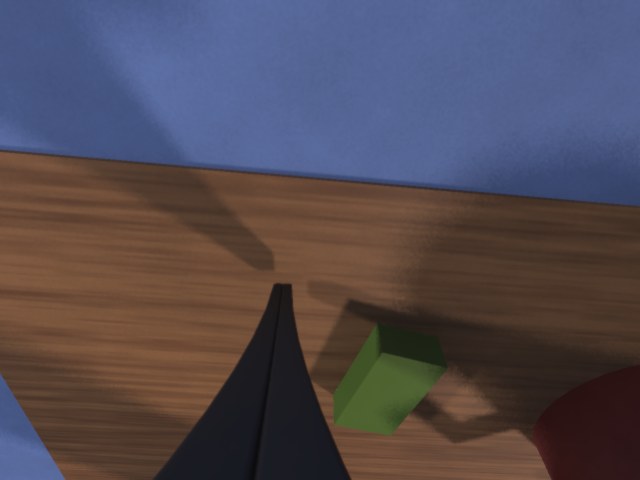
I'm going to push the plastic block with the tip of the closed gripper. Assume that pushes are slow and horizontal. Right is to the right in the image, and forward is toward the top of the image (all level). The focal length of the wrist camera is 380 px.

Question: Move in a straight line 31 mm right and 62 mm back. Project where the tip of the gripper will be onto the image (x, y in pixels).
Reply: [371, 408]

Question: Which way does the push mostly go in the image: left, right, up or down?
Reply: down

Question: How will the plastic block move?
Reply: It slides, and turns counterclockwise by about 35° (seen from above).
